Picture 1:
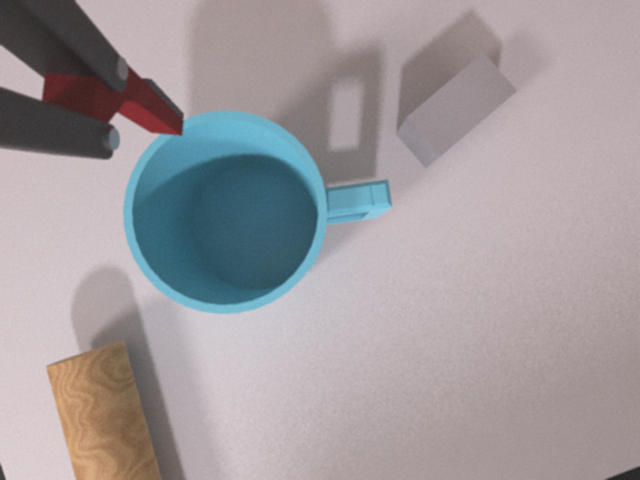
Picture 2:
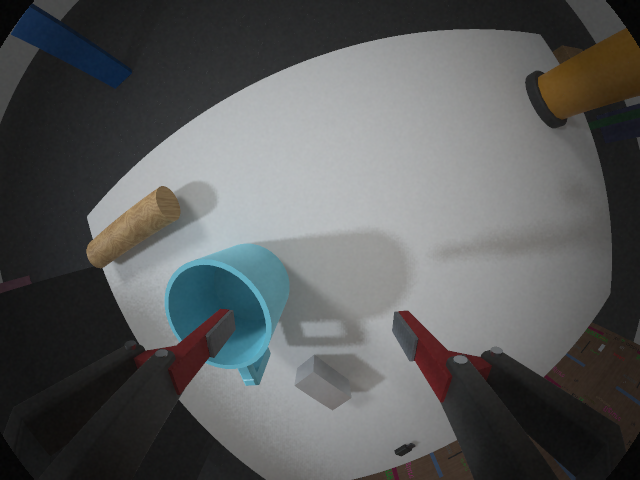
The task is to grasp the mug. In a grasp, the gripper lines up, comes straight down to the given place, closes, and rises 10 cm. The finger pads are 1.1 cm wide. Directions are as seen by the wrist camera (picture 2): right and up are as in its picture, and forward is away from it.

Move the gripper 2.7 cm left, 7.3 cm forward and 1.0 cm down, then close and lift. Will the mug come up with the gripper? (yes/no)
yes

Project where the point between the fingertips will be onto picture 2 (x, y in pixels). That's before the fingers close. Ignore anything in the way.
(280, 301)

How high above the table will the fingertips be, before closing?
3.8 cm

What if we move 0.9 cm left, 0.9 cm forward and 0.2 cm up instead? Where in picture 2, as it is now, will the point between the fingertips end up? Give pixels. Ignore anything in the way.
(295, 312)

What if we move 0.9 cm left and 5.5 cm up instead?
(291, 203)

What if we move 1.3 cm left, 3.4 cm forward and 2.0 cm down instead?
(293, 334)

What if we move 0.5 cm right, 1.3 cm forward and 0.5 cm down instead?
(323, 323)

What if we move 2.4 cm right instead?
(363, 322)

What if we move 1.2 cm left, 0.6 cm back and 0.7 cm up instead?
(284, 314)

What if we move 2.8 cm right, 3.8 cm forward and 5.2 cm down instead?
(355, 372)

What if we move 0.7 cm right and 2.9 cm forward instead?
(326, 306)
